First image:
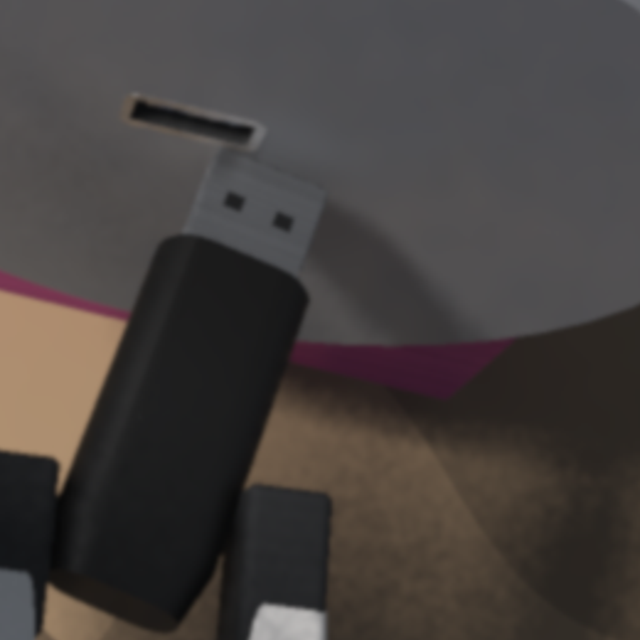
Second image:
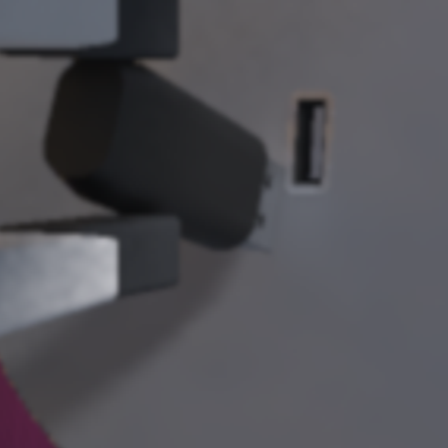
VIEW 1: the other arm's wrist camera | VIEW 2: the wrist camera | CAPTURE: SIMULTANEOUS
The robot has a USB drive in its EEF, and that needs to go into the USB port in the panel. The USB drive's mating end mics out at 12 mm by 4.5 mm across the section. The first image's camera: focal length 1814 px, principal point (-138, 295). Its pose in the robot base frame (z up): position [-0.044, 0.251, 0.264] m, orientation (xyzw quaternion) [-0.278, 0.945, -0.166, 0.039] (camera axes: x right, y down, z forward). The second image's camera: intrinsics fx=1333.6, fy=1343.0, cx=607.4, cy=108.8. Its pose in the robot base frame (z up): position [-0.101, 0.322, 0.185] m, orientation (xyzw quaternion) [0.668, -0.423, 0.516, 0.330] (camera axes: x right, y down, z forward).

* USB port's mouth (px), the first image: (191, 122)
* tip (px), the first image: (268, 176)
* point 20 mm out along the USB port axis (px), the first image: (153, 303)
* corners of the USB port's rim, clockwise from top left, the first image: (136, 98), (256, 127), (246, 146), (128, 118)
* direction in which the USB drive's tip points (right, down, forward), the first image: [0.39, -0.83, 0.41]
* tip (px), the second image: (265, 208)
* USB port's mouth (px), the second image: (309, 142)
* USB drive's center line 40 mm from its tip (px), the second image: (125, 137)
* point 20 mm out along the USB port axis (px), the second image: (235, 127)
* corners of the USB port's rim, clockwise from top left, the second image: (296, 98), (327, 98), (322, 186), (291, 185)
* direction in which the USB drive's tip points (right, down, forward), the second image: [0.15, 0.27, 0.95]
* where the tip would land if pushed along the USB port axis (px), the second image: (270, 209)
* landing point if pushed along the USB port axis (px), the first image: (270, 166)
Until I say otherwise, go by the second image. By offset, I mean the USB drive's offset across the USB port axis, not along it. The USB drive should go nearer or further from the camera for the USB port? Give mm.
Nearer, 4 mm.
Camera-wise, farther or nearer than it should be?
Farther
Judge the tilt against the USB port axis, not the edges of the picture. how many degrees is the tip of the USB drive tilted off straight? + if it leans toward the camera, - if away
-4.5°
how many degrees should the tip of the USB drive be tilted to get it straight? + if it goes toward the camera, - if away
+4.5°
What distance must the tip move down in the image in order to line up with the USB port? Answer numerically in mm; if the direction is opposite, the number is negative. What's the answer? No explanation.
-10
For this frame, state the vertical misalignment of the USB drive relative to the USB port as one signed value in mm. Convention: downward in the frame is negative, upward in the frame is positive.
-10 mm
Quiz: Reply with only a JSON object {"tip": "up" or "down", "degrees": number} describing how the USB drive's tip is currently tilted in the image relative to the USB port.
{"tip": "down", "degrees": 9.4}
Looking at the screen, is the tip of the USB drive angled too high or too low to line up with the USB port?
Too low
